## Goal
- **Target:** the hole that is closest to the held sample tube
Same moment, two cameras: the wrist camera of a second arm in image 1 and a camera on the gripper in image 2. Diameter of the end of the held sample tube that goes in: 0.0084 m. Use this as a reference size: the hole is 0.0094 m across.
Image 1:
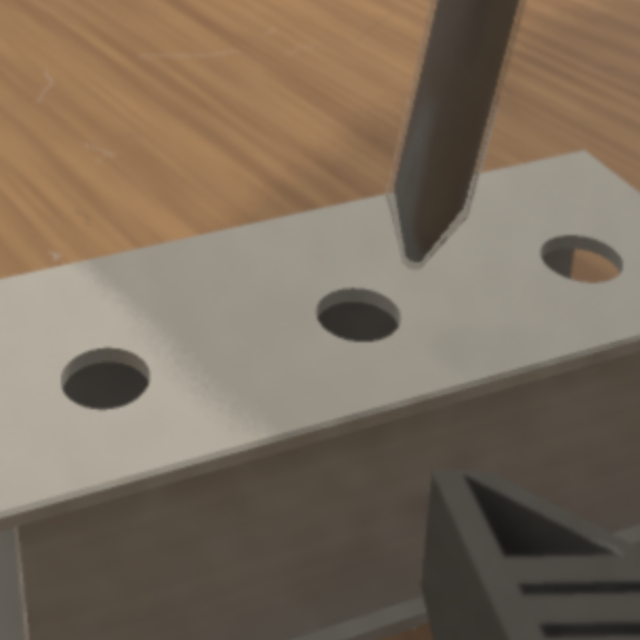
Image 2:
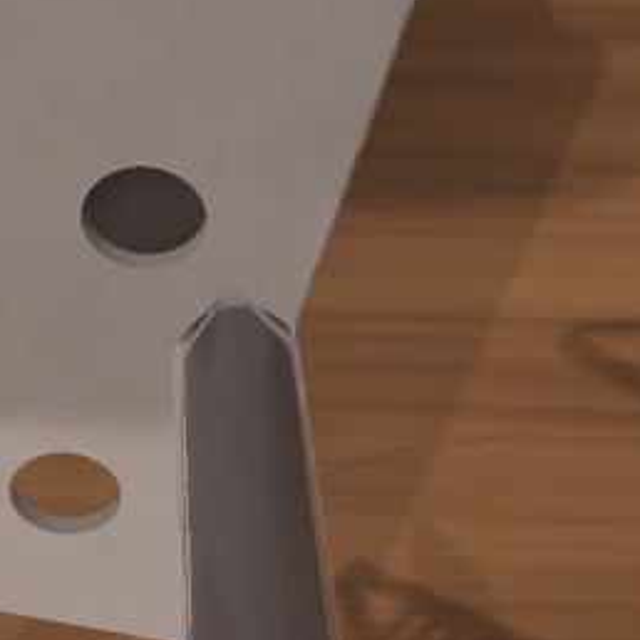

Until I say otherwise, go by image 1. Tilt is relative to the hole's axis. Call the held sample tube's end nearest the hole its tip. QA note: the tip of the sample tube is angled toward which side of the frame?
Left
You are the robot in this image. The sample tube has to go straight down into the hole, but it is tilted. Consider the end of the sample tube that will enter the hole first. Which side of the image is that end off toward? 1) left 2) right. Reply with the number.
1
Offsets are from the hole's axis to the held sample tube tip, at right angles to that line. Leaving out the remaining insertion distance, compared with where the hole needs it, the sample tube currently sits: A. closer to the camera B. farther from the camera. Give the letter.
A
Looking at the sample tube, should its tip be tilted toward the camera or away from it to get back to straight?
away
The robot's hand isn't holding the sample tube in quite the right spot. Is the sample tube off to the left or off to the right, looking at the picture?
It's off to the right.
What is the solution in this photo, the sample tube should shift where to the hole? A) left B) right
A
